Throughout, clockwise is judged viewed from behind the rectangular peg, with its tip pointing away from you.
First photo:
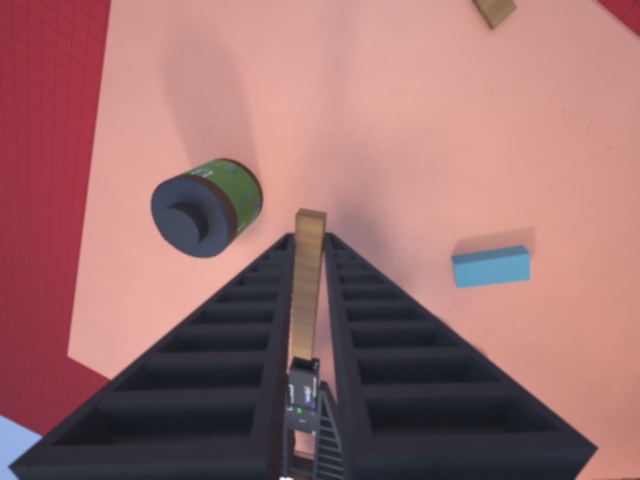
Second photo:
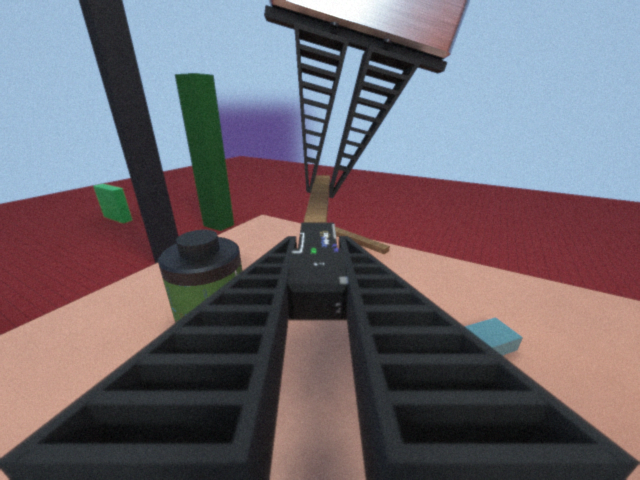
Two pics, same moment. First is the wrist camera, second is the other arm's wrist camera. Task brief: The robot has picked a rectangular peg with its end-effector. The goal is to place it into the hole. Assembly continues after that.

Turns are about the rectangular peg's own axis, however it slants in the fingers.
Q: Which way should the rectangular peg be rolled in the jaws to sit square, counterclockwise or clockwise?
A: counterclockwise
